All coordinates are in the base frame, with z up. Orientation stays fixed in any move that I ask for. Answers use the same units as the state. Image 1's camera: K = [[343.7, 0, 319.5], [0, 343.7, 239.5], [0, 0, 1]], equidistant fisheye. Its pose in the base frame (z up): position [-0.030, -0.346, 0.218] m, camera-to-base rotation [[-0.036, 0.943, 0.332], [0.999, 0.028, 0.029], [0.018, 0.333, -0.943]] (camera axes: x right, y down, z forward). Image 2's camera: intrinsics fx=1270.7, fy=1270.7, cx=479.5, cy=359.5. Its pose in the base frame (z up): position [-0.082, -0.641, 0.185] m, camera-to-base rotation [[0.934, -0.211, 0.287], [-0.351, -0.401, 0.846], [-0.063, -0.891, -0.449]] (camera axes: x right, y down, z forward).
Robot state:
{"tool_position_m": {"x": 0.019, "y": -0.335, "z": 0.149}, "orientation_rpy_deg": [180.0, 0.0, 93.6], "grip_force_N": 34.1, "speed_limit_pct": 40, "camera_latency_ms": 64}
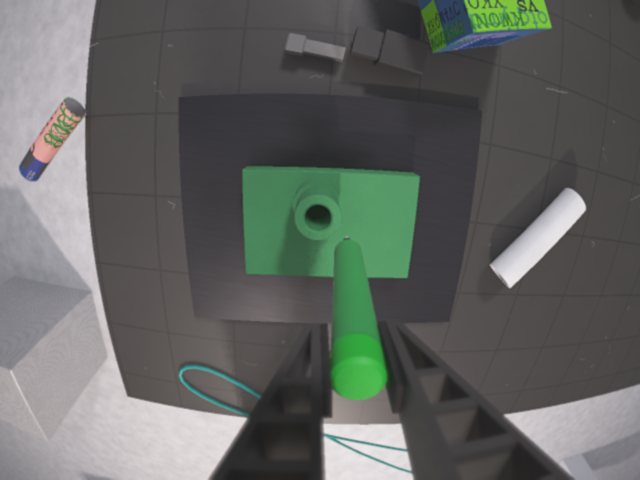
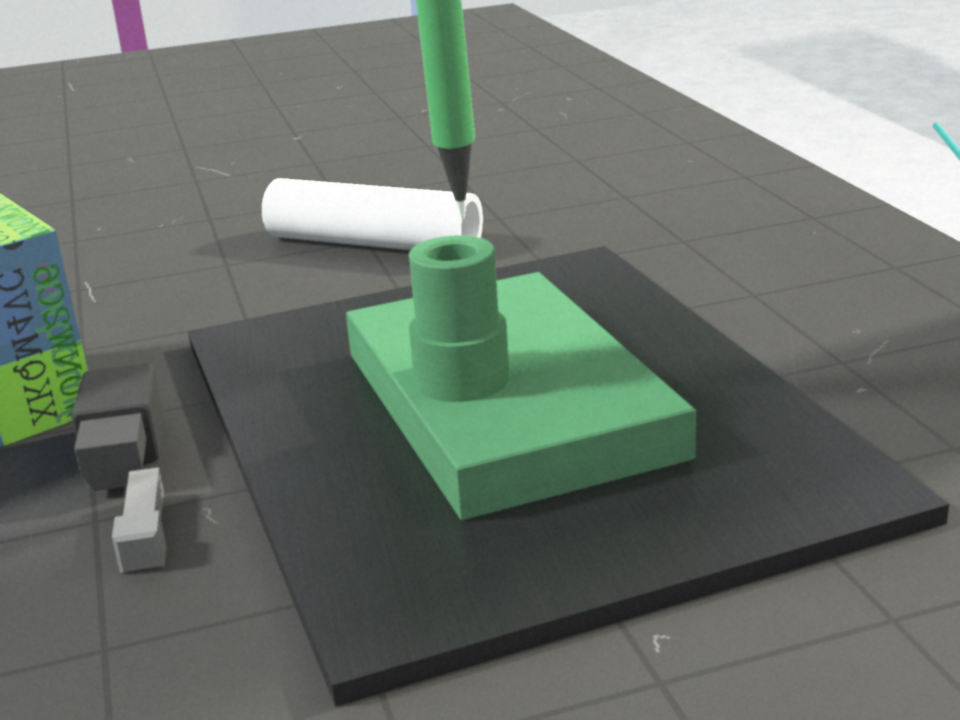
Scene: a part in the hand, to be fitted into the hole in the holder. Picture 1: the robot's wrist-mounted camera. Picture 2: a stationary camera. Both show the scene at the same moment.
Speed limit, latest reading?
40%
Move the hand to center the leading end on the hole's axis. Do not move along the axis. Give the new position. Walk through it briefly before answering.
Now at {"x": 0.019, "y": -0.335, "z": 0.149}
Move by {"x": -0.008, "y": -0.014, "z": 0.000}
x: 0.019 - 0.008 = 0.011
y: -0.335 - 0.014 = -0.349
z: 0.149 + 0.000 = 0.149
=> {"x": 0.011, "y": -0.349, "z": 0.149}
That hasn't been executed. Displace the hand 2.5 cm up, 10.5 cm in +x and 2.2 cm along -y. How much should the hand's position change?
{"x": 0.105, "y": -0.022, "z": 0.025}
